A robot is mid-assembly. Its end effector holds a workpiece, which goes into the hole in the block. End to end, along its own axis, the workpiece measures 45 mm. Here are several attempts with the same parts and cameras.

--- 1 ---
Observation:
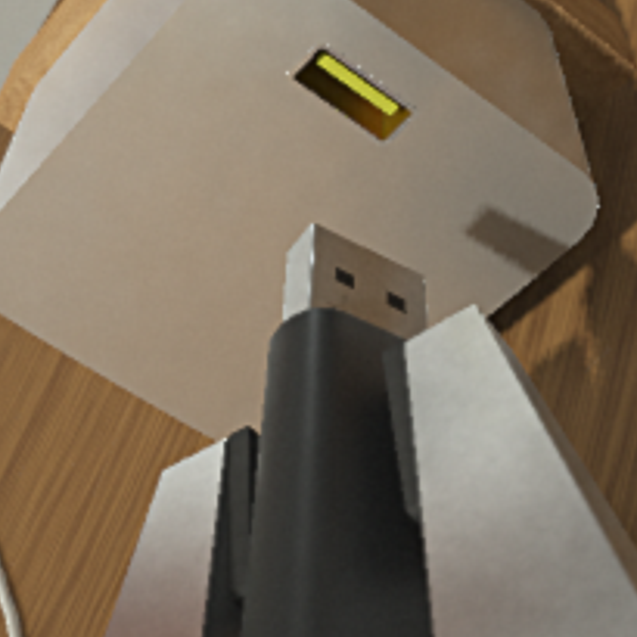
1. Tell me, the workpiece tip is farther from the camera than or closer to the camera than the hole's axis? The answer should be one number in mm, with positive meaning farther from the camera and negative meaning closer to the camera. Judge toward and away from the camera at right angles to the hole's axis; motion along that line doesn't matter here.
5
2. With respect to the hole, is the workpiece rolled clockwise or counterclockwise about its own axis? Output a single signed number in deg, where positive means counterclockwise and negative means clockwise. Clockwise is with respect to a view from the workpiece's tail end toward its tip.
7.9
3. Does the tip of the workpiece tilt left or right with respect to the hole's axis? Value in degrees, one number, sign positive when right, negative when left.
0.0
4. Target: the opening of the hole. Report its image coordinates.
(353, 95)
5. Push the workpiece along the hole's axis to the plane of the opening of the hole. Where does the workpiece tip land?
(356, 138)

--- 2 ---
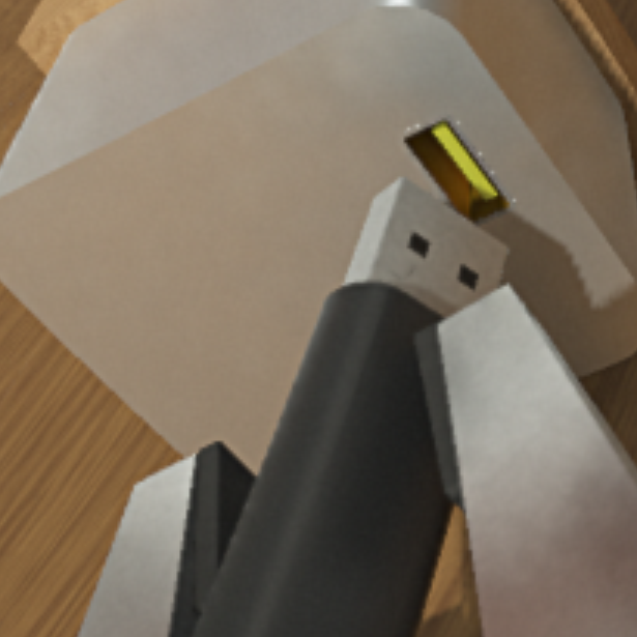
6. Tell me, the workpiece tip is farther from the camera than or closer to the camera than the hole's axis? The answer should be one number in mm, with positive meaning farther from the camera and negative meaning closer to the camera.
-2
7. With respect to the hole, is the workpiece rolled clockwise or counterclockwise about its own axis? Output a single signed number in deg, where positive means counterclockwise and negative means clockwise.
19.9
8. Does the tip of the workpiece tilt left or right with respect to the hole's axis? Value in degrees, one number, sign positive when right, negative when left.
10.4
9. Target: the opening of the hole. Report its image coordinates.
(457, 173)
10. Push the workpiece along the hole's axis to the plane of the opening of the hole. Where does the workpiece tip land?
(445, 155)
